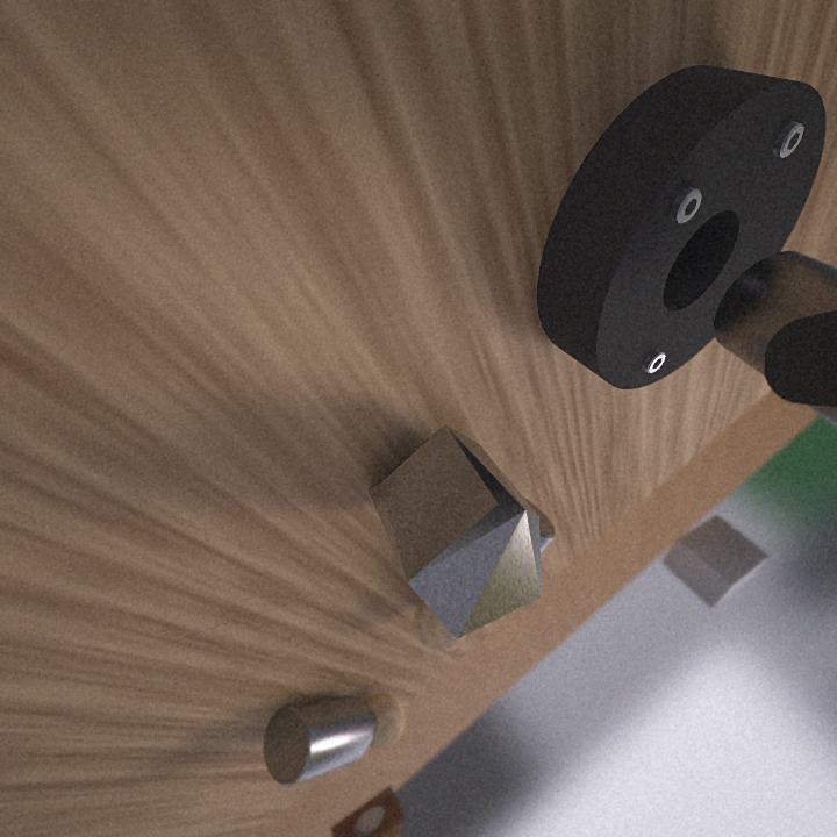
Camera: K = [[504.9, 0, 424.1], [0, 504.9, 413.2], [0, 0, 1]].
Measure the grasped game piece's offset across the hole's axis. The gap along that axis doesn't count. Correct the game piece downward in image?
No
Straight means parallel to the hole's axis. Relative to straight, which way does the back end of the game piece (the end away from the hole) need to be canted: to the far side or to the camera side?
Far side
